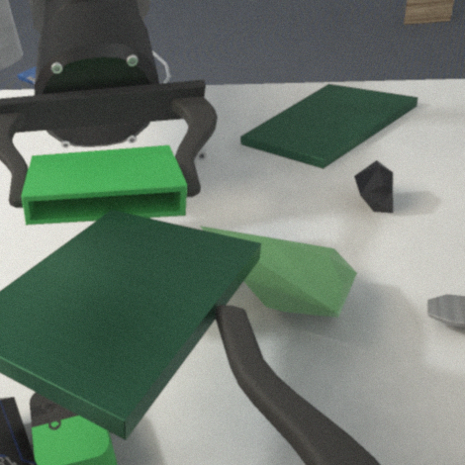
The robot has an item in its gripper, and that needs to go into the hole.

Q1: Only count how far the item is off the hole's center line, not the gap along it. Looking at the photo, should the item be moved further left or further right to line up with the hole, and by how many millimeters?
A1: Further left, 24 mm
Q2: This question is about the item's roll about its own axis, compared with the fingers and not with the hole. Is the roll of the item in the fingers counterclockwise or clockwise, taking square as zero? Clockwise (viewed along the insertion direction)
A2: Counterclockwise
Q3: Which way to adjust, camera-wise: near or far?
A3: Near.
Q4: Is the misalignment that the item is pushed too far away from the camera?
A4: Yes
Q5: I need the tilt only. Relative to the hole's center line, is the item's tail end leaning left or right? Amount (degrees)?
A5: Left, 33.6 degrees
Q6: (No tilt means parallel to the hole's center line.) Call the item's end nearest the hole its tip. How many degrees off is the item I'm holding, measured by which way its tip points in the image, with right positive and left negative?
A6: 33.6°
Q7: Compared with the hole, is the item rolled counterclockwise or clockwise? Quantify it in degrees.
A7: Counterclockwise, 0.3 degrees
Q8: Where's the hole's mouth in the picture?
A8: x=103, y=206
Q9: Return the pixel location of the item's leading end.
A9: x=179, y=232
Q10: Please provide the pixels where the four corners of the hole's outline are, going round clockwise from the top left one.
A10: x=27, y=201, x=180, y=191, x=180, y=211, x=30, y=220
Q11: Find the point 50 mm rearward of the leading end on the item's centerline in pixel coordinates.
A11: x=99, y=307
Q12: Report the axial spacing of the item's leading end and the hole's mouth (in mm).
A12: 16 mm
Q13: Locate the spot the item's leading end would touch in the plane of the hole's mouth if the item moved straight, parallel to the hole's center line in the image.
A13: x=172, y=210
